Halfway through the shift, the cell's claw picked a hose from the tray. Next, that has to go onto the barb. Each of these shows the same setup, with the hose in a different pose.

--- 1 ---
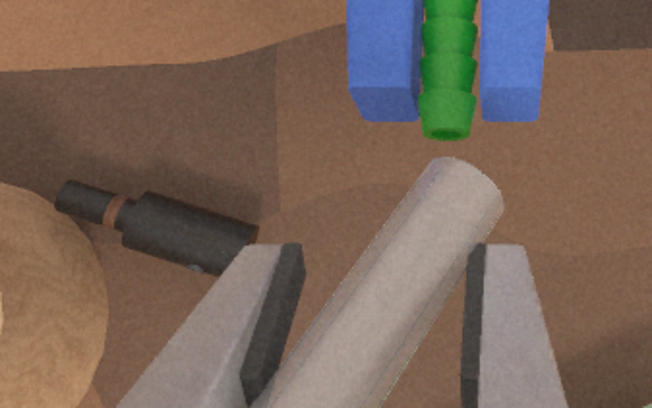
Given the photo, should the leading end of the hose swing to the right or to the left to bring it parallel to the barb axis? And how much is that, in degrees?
left, 29 degrees

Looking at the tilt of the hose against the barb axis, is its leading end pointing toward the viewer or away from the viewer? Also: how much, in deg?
away, 19 degrees

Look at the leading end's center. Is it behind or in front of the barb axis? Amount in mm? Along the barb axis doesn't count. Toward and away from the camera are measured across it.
behind, 4.5 mm

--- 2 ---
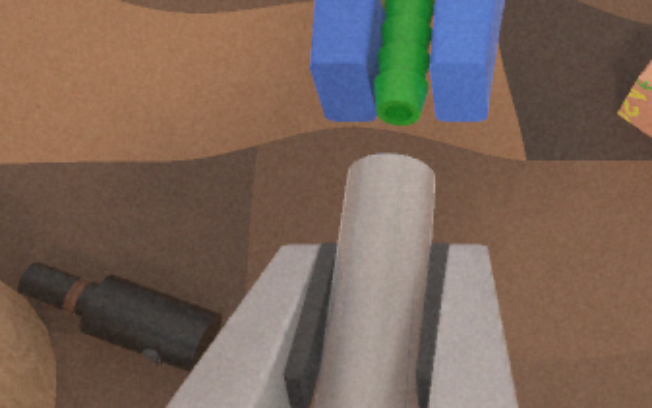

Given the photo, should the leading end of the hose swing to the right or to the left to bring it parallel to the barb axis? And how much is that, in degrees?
0 degrees

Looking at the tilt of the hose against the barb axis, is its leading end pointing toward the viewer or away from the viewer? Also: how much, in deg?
0 degrees

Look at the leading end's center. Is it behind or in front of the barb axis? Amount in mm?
0.0 mm

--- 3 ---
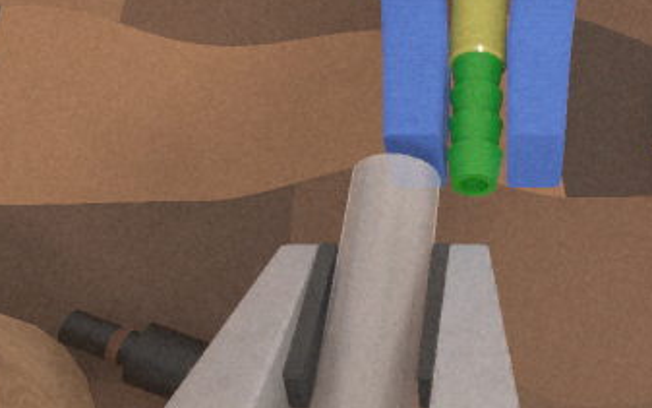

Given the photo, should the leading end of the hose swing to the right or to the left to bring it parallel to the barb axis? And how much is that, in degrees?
left, 2 degrees

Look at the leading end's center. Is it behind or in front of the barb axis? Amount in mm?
in front, 2.3 mm

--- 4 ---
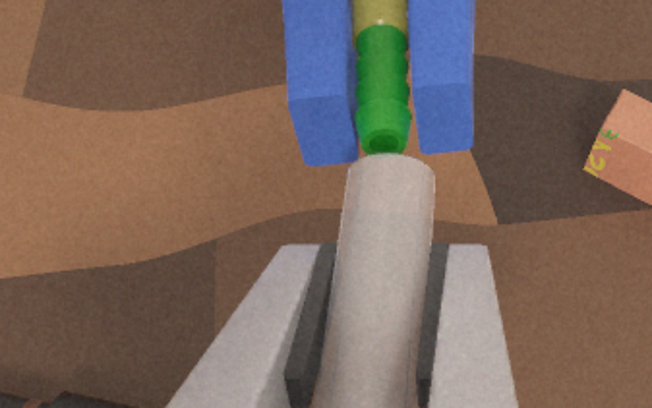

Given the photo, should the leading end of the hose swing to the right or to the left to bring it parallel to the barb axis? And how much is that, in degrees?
left, 7 degrees

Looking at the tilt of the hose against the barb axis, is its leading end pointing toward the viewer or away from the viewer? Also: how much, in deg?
toward, 8 degrees

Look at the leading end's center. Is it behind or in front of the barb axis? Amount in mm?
behind, 1.1 mm

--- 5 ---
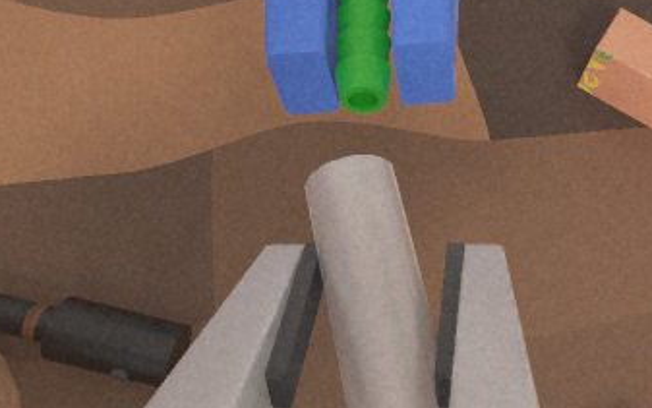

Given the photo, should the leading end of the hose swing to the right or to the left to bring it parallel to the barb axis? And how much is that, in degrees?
right, 12 degrees

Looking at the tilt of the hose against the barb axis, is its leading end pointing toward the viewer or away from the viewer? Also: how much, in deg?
toward, 1 degree

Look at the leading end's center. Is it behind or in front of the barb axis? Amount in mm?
behind, 4.5 mm

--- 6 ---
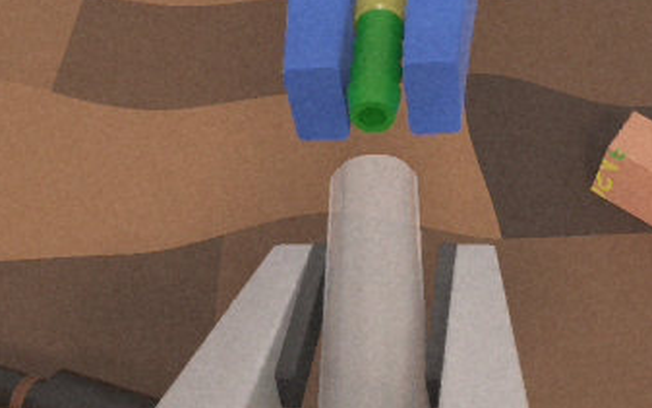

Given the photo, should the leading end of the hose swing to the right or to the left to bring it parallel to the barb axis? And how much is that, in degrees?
right, 3 degrees

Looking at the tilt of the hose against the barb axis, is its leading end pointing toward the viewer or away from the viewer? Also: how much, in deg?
away, 1 degree

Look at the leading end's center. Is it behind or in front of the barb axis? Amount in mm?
behind, 4.0 mm

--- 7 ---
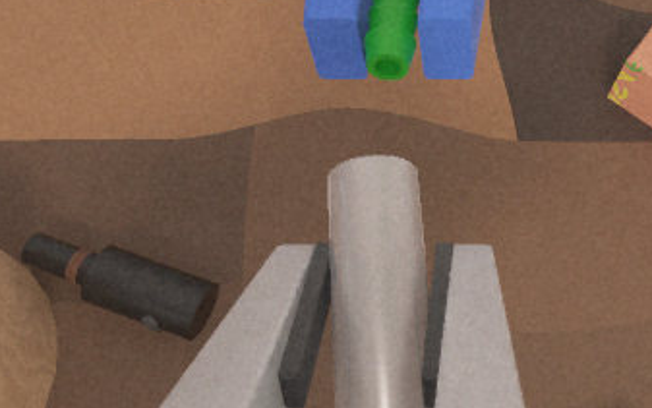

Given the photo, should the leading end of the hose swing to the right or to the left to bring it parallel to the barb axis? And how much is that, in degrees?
right, 10 degrees

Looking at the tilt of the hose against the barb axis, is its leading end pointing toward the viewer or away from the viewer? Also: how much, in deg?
toward, 6 degrees

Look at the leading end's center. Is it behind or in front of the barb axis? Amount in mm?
in front, 1.3 mm
